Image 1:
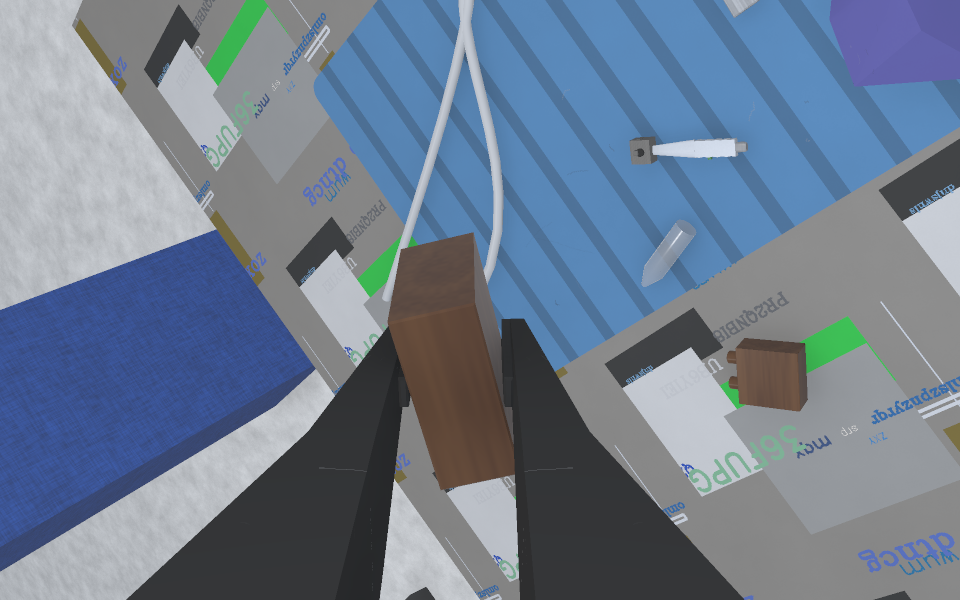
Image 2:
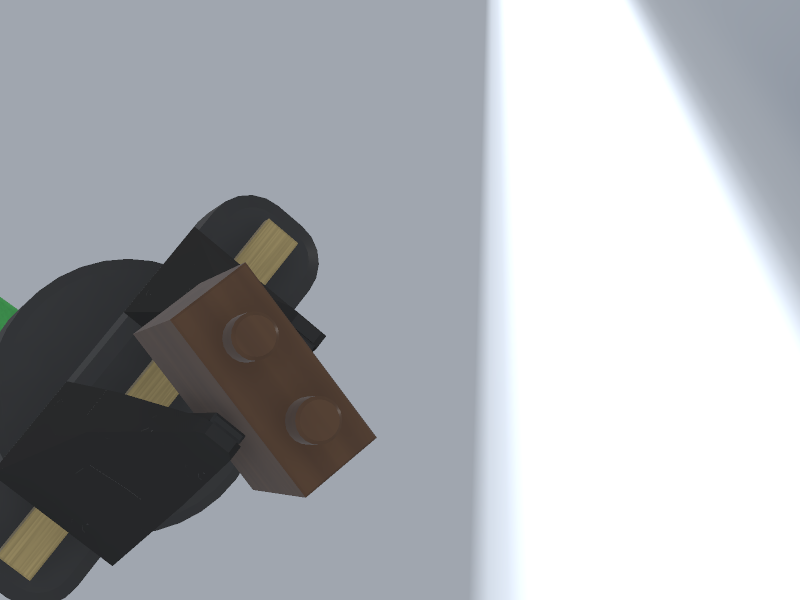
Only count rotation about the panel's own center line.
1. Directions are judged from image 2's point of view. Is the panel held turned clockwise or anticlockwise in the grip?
clockwise
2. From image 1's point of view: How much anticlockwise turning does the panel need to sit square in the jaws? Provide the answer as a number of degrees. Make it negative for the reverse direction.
-14
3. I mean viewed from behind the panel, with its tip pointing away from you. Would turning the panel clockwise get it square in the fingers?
yes
